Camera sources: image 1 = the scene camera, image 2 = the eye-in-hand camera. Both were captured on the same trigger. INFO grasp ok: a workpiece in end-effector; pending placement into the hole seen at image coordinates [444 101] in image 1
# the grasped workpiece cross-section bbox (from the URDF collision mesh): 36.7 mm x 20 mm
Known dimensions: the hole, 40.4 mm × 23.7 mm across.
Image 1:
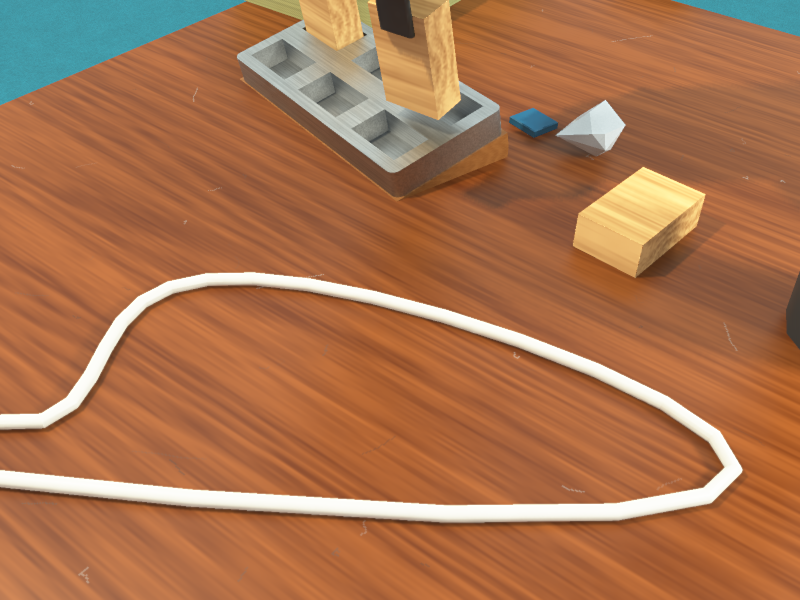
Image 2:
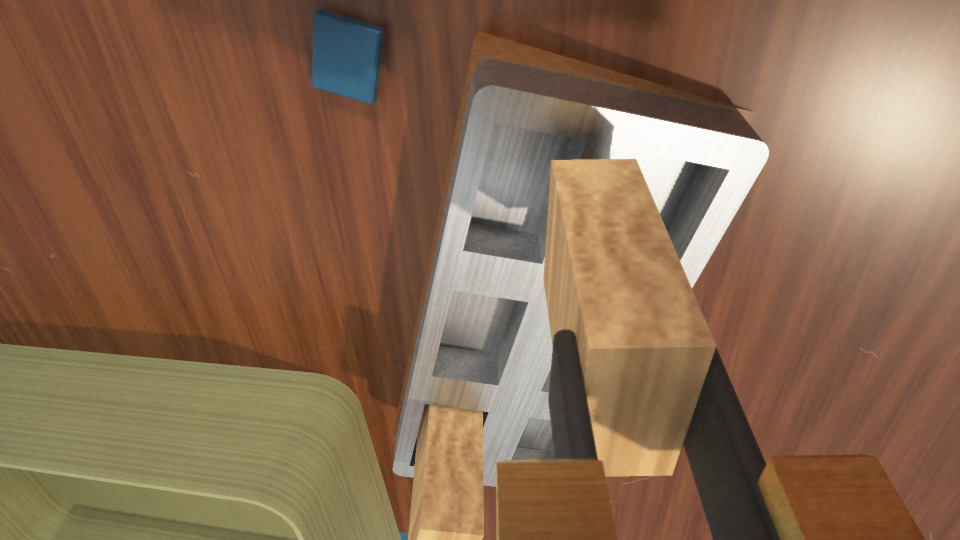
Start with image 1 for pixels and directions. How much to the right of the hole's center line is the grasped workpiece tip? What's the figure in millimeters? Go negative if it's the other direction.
-11.4
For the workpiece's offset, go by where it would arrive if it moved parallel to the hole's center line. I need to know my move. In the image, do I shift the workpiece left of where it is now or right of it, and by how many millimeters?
Right of it, 11.4 mm
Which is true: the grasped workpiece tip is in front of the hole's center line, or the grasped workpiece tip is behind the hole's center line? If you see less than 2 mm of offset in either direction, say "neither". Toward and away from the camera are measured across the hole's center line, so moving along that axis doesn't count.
In front
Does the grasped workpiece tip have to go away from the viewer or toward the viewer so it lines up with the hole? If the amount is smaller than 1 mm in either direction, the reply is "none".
Away
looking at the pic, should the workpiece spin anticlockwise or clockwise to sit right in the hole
clockwise
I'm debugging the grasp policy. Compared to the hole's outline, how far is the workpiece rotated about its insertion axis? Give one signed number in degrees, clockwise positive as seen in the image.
-13°
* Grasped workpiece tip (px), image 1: (423, 100)
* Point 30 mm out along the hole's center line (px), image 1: (437, 55)
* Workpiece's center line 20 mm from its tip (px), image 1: (418, 69)
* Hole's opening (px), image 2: (520, 199)
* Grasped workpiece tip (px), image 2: (586, 223)
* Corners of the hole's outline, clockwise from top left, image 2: (494, 122), (586, 141), (542, 264), (462, 250)
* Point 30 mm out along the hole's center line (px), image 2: (528, 270)
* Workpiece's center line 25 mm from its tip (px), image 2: (602, 287)
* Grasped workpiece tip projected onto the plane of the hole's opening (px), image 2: (580, 200)
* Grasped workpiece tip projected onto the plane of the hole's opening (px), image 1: (425, 116)
